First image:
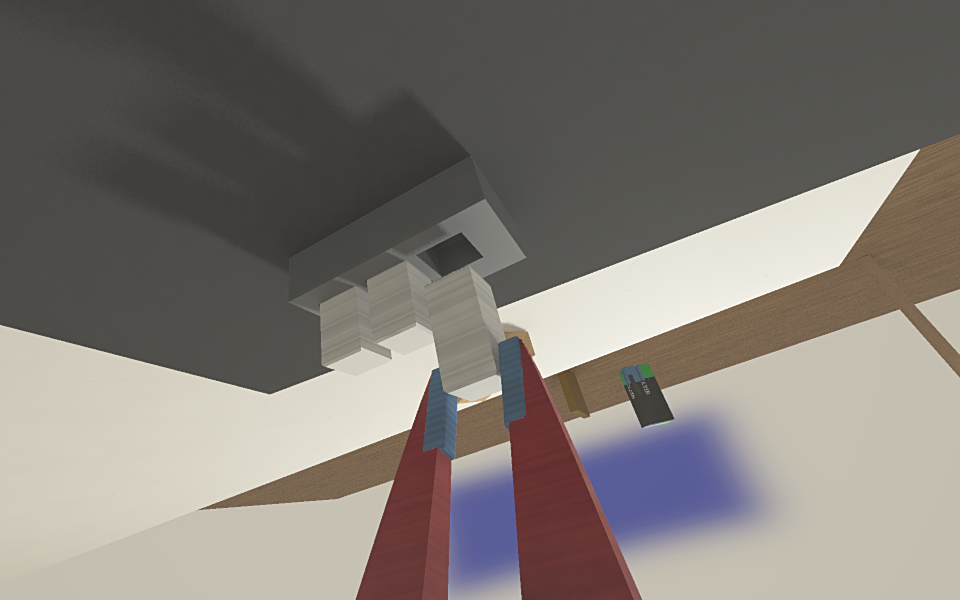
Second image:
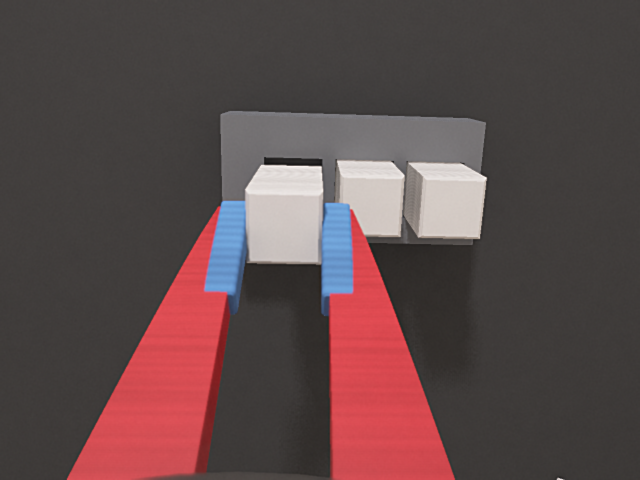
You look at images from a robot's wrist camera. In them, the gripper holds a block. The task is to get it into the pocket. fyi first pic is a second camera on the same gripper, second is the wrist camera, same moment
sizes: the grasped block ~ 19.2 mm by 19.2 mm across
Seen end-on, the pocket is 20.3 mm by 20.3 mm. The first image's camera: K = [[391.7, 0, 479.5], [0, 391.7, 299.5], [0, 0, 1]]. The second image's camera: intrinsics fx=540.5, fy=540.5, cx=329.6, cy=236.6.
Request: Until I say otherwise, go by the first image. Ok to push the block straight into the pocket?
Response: Yes. It's lined up and straight, so push it straight in.
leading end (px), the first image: [457, 284]
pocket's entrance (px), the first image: [450, 256]
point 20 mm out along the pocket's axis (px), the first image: [461, 297]
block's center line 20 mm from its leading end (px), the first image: [468, 330]
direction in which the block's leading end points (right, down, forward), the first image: [-0.23, -0.84, 0.49]
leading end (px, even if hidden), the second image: [291, 194]
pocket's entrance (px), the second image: [292, 187]
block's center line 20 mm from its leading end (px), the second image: [288, 208]
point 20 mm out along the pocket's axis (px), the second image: [290, 198]
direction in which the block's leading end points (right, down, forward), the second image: [-0.03, -0.28, 0.96]
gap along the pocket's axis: 13.8 mm
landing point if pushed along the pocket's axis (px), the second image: [292, 186]
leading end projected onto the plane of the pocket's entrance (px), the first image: [451, 256]
